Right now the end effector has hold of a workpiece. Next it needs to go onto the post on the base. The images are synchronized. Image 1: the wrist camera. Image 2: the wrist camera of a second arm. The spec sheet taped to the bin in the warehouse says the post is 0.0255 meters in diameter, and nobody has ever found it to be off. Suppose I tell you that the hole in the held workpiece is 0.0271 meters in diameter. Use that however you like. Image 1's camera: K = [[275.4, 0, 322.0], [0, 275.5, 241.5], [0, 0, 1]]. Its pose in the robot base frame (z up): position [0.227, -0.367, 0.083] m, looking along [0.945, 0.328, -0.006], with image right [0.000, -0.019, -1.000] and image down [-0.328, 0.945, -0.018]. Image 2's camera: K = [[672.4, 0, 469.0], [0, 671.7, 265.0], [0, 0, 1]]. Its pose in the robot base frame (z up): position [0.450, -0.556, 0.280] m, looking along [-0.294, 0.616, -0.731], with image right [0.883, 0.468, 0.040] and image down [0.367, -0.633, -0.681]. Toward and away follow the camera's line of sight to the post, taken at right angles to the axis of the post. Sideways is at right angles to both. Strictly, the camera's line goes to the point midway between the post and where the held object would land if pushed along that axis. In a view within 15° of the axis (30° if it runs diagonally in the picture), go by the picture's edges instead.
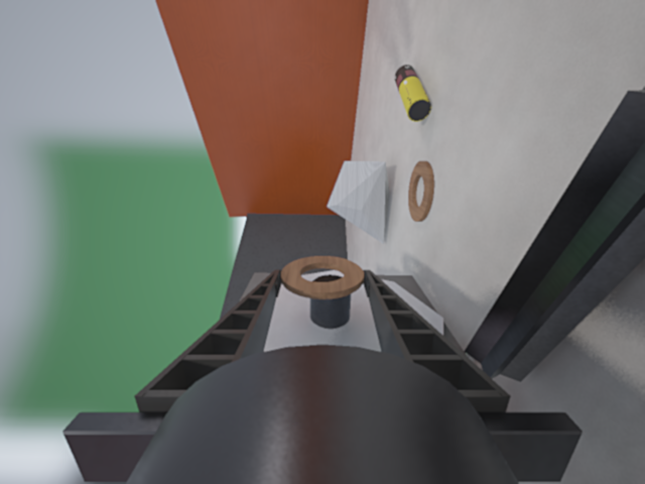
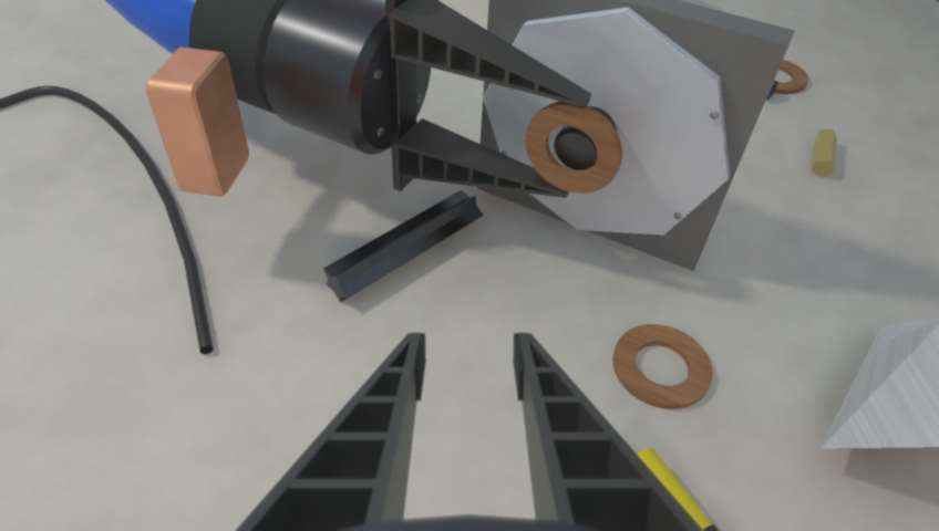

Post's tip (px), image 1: (330, 282)
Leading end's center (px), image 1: (322, 277)
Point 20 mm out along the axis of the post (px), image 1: (332, 251)
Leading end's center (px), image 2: (574, 146)
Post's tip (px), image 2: (575, 152)
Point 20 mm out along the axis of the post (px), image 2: (559, 174)
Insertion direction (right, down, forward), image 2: [0.48, -0.63, 0.61]
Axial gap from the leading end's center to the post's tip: 3.1 mm
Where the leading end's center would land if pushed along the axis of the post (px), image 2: (576, 143)
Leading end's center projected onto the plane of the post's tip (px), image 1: (322, 282)

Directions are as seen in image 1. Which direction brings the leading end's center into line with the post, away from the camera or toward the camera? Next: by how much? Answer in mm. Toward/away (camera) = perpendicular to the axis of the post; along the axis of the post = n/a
Away, 0.6 mm

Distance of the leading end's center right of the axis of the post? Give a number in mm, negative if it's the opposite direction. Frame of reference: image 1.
-5.2

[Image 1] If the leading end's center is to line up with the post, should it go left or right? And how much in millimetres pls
Right, 5.2 mm

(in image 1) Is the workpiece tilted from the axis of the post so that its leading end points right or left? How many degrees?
Right, 1 deg

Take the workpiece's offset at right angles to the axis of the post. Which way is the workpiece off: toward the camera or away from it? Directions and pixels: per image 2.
Toward the camera, 4.8 mm.
